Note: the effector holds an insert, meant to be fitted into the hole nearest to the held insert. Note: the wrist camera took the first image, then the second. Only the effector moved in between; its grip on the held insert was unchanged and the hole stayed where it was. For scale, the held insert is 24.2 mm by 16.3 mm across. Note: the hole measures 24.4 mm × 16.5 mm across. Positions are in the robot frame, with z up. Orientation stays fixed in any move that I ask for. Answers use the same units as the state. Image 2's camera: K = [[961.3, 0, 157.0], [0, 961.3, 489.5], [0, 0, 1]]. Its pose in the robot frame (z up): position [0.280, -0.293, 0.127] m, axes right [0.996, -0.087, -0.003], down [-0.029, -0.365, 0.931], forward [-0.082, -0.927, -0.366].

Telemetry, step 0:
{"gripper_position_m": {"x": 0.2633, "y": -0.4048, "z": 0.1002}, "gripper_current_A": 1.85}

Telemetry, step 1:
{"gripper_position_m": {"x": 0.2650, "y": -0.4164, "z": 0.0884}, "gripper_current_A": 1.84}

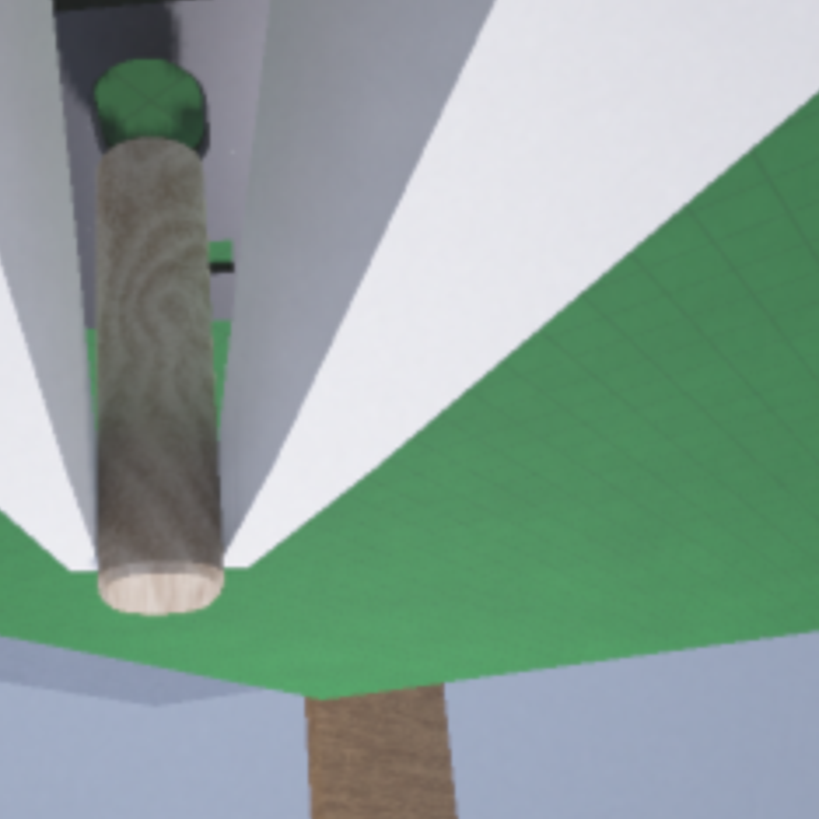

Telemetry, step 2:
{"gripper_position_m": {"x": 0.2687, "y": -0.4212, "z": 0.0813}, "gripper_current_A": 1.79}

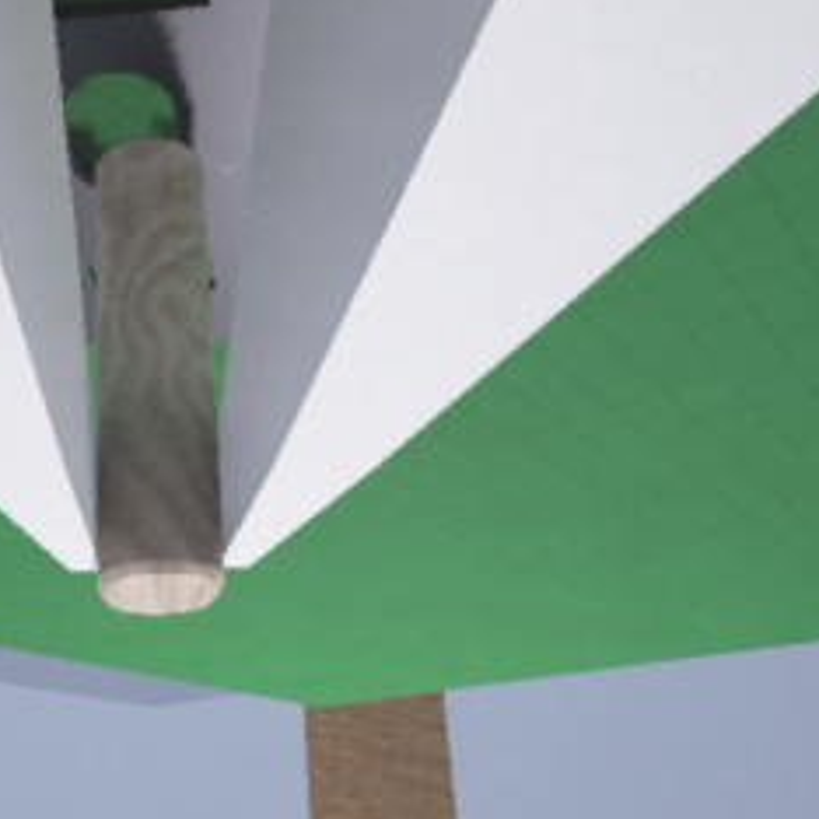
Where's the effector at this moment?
{"x": 0.2687, "y": -0.4212, "z": 0.0813}
